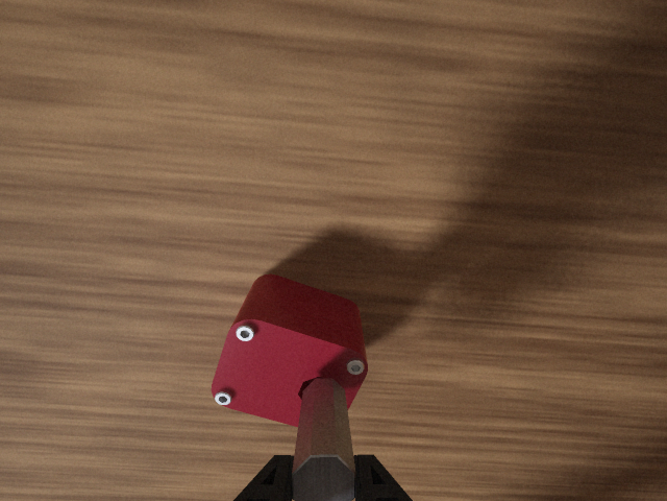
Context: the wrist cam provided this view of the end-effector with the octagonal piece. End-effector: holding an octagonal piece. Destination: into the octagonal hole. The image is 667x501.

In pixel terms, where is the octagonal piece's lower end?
(324, 398)
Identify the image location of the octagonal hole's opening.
(319, 393)
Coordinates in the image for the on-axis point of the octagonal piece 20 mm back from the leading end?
(324, 435)
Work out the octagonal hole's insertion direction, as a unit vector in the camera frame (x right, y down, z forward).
[-0.01, -0.36, 0.93]
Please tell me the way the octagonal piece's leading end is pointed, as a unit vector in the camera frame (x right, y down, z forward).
[-0.03, -0.06, 1.00]
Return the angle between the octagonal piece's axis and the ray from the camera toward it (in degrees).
28
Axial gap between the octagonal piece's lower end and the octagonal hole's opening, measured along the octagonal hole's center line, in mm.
5.7 mm
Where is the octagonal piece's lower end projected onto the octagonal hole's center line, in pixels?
(318, 406)
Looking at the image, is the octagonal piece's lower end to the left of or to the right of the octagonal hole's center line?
right
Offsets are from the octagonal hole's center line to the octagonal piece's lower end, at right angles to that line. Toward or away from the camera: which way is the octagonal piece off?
Toward the camera
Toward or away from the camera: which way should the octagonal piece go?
Away from the camera
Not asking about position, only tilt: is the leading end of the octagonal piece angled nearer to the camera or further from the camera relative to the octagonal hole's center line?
further
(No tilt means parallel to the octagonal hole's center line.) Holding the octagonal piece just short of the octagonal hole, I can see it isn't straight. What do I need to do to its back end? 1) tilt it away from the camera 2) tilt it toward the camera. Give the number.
1
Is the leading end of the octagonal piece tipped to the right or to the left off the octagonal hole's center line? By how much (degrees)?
1° left
